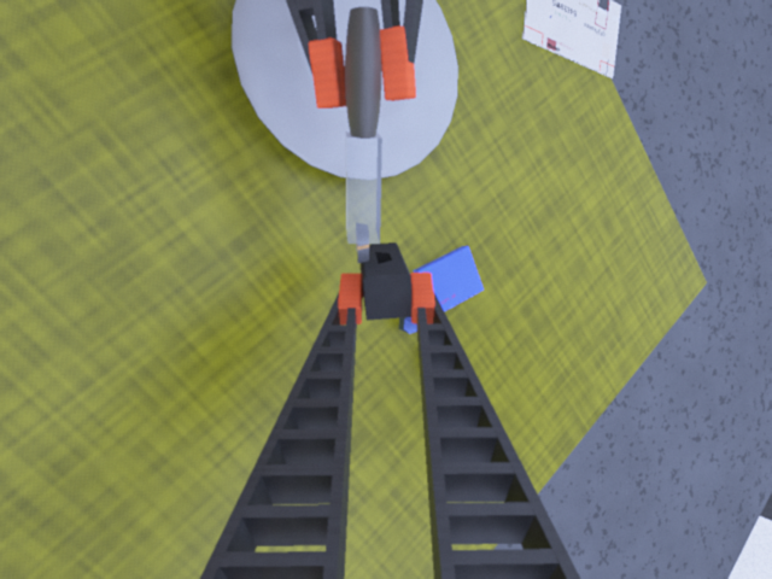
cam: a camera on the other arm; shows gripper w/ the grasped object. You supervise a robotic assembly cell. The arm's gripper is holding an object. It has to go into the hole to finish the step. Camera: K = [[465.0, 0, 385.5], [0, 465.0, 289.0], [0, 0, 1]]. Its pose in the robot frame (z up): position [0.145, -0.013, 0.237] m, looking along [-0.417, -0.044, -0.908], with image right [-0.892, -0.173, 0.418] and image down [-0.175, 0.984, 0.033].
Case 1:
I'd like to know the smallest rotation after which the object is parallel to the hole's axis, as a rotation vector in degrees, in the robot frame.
[4, 2, 2]
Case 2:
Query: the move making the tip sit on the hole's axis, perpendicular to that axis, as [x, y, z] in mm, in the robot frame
[-9.5, -5.3, -4.7]
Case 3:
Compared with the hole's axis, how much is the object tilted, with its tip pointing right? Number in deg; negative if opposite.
-3.9
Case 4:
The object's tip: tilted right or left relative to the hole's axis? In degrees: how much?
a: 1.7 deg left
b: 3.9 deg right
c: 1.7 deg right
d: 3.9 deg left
d
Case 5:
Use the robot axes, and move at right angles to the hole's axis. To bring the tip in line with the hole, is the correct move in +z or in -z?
-z
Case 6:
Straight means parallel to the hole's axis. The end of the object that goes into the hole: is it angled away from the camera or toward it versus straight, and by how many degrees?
Away from the camera, 3.2°
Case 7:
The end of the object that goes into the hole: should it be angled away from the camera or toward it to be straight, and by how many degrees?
Toward the camera, 3.2°
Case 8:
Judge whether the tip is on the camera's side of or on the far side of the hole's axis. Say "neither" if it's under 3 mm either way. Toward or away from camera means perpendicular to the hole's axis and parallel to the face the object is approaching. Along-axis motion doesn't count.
Camera's side
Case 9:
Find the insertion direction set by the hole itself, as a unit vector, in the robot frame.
[-0.36, 0.89, -0.29]
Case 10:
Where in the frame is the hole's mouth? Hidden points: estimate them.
(383, 257)
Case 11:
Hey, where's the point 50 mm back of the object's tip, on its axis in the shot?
(363, 107)
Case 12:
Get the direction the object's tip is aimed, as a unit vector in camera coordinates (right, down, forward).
[-0.03, 0.91, 0.42]
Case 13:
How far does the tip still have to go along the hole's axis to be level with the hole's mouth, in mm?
3.3 mm
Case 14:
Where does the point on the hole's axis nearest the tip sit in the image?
(383, 248)
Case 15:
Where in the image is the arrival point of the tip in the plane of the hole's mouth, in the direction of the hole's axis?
(362, 265)
